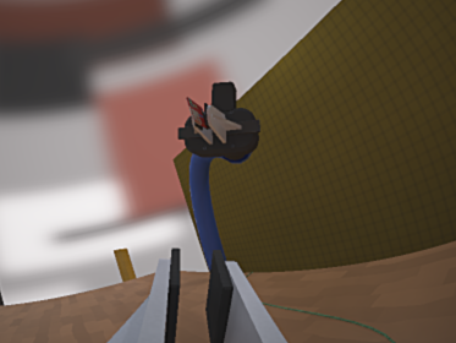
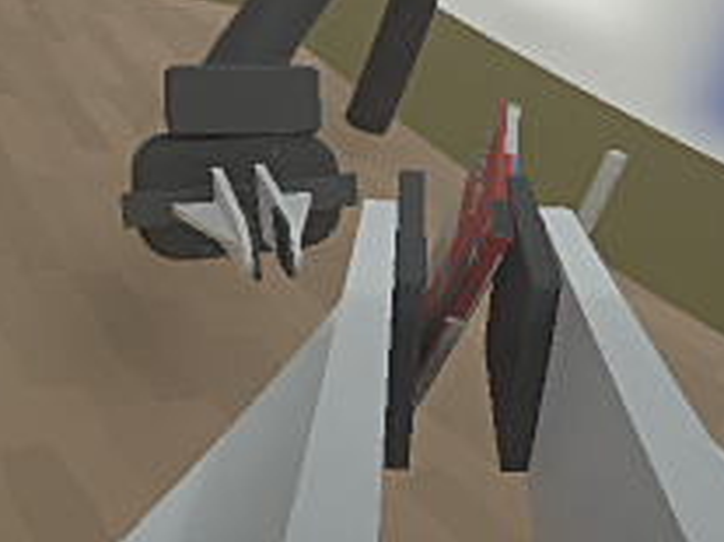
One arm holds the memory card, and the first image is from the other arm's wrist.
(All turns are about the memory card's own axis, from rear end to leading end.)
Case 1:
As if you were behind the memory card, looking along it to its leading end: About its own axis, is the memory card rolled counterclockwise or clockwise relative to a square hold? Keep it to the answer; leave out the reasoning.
Clockwise
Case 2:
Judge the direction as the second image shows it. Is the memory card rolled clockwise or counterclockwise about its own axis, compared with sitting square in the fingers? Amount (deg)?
17 degrees clockwise
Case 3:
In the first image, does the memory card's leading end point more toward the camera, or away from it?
Toward
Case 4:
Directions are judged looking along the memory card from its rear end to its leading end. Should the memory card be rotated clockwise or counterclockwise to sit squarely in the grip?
Counterclockwise
